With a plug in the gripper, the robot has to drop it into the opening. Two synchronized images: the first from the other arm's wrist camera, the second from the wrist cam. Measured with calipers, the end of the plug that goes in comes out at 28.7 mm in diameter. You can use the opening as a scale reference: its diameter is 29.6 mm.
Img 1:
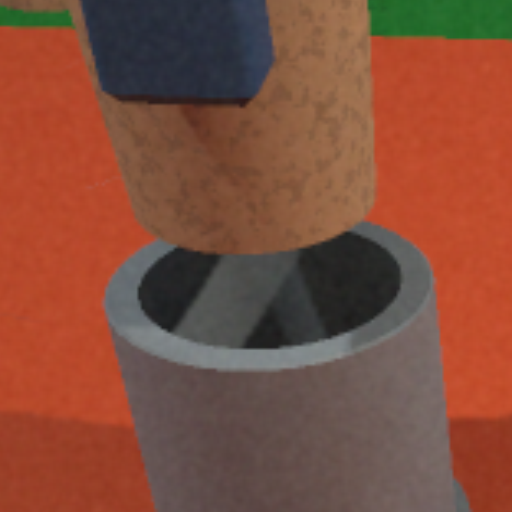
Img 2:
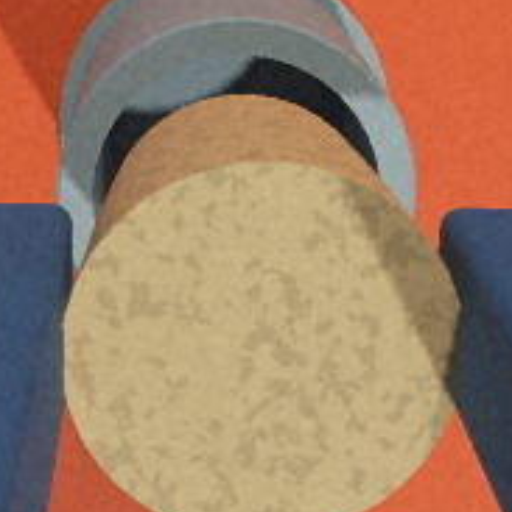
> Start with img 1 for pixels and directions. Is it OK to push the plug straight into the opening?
Yes. It's lined up and straight, so slide it straight in.
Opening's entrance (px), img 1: (272, 282)
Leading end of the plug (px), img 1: (256, 197)
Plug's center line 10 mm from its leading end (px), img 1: (242, 114)
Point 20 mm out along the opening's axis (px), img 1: (245, 121)
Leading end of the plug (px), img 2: (241, 228)
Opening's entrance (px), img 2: (237, 198)
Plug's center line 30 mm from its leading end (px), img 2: (259, 332)
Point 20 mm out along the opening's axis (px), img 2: (245, 253)
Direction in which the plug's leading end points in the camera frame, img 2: [-0.04, -0.34, 0.94]
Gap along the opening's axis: 10.9 mm
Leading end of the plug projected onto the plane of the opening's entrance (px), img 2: (237, 200)
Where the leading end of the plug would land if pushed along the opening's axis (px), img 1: (271, 282)
